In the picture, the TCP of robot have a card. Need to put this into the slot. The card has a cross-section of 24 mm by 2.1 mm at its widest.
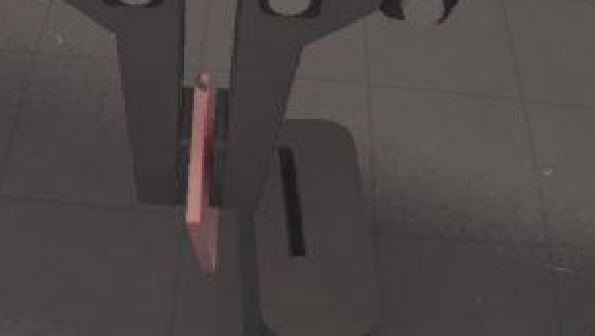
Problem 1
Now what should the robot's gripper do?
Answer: Swing the card's tail end 4° right and 14° to the far side, pivoting on its bottom. Turn it 5° counterclockwise, as seen from its tail end. Shift the card 14.5 mm right and 7.3 mm to the far side. Then slide it straight in.
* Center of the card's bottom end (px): [212, 209]
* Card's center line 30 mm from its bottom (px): [198, 149]
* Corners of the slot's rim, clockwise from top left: [278, 146], [292, 145], [305, 255], [290, 255]
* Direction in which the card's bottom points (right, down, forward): [0.11, 0.40, 0.91]
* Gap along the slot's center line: 2.9 mm
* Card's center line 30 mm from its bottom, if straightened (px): [222, 112]
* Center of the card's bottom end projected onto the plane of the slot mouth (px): [211, 217]
